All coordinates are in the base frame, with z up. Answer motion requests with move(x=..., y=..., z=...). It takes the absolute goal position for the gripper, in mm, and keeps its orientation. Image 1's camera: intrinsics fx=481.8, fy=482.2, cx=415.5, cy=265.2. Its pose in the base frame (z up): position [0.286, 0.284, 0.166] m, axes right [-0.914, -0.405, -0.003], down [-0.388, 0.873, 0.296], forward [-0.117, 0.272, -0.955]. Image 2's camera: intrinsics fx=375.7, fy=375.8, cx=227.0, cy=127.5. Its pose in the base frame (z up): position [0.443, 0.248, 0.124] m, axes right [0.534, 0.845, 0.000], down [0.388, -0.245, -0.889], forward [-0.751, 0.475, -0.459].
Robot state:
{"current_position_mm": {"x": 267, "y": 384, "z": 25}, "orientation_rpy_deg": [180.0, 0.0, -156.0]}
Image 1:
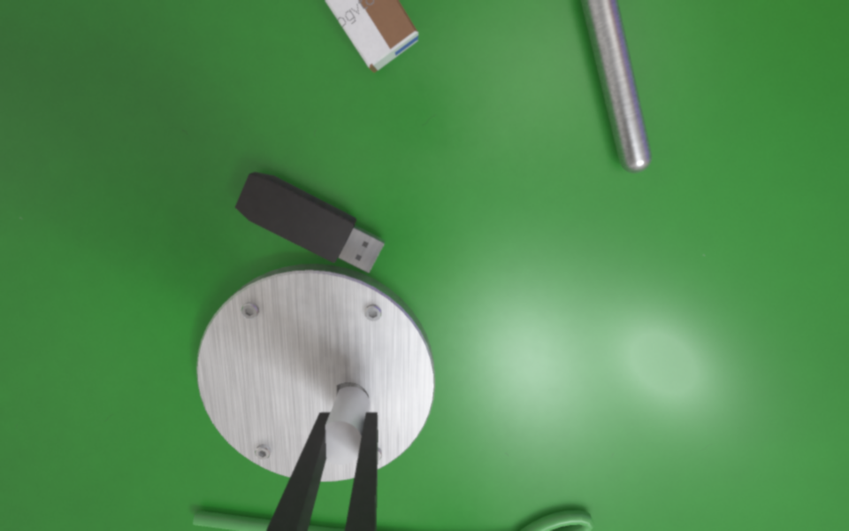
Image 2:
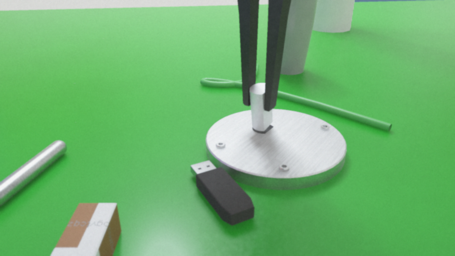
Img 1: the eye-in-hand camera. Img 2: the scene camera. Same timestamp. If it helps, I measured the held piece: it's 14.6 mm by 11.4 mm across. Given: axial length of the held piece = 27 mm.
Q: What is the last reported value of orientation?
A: [180.0, 0.0, -156.0]
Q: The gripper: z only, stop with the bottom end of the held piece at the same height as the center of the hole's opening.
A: move(x=267, y=384, z=23)
